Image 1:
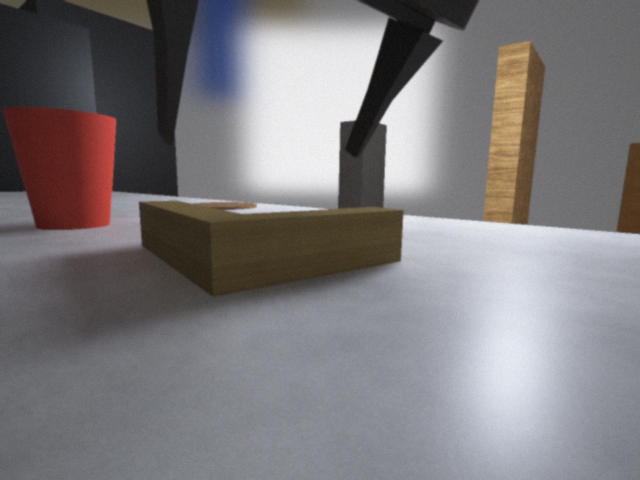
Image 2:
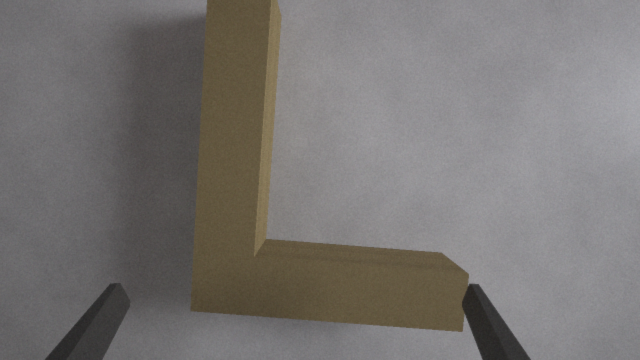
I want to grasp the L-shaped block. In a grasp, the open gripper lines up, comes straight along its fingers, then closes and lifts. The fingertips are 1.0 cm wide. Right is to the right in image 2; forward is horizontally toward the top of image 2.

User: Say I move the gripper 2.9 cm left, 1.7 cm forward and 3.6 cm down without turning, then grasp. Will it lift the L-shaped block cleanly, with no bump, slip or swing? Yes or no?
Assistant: Yes

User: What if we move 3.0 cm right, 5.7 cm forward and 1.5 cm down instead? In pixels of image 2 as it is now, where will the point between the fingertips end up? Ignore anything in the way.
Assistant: (390, 101)

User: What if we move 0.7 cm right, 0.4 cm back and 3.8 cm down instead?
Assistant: (319, 262)

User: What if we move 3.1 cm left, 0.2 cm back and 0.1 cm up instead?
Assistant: (185, 302)
